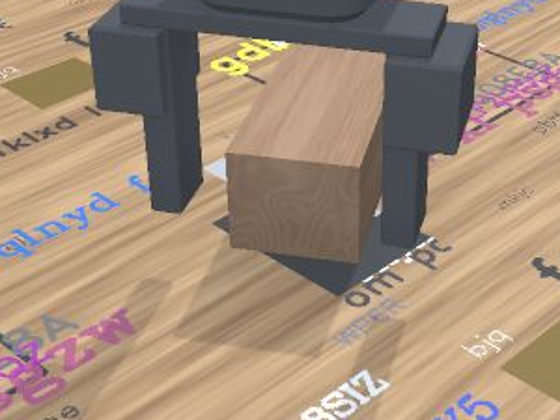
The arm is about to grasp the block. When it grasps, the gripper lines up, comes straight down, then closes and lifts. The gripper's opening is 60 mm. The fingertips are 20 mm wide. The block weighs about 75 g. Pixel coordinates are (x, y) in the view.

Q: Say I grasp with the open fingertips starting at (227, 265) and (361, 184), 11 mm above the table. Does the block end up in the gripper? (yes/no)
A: no
